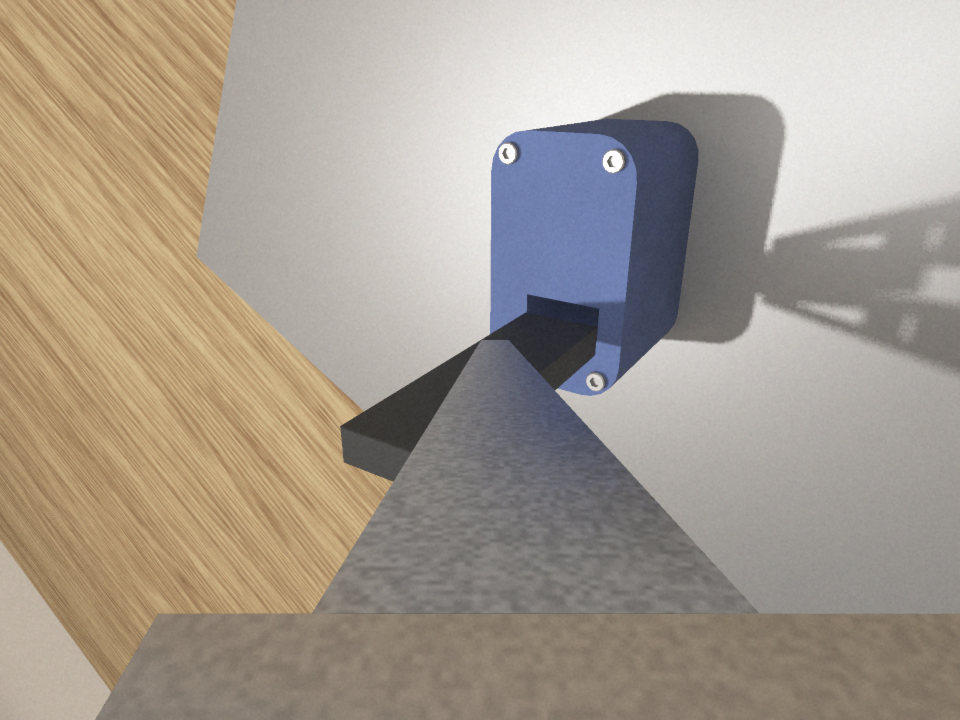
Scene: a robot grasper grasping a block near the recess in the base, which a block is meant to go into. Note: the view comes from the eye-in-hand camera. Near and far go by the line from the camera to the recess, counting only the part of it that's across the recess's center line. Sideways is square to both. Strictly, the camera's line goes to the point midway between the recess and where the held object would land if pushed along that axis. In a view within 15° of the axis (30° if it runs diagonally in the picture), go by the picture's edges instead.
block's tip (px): [560, 333]
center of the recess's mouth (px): [561, 316]
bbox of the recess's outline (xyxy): [526, 294, 599, 340]
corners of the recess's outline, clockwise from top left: [527, 294], [599, 308], [596, 340], [526, 324]
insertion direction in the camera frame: [0.55, -0.34, 0.76]
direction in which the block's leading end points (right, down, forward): [0.53, -0.35, 0.78]
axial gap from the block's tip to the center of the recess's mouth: 7.1 mm
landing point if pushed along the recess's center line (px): [572, 324]
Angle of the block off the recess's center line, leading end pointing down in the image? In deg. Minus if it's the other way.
-1
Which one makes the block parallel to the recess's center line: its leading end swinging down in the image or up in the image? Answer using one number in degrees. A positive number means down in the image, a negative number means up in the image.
+1
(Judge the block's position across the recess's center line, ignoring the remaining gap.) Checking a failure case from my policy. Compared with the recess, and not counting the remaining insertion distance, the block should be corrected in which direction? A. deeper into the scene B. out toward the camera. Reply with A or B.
A
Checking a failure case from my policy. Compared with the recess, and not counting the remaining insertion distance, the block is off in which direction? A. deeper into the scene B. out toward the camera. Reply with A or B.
B
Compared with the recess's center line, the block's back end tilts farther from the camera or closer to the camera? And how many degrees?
closer, 1 deg
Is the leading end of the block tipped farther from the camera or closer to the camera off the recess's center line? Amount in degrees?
farther, 1 deg
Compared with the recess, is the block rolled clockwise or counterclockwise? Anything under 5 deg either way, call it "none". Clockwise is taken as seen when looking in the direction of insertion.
none
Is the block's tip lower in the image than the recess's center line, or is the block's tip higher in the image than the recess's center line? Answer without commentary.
lower
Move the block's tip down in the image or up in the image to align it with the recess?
up
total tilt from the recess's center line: 2 deg
